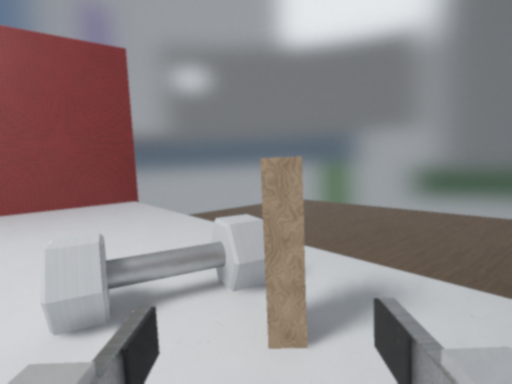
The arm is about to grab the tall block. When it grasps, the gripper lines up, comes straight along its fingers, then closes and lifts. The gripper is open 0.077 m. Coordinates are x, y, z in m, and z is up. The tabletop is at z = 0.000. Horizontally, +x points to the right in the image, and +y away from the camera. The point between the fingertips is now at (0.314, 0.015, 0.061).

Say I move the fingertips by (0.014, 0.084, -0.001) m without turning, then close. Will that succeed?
Yes
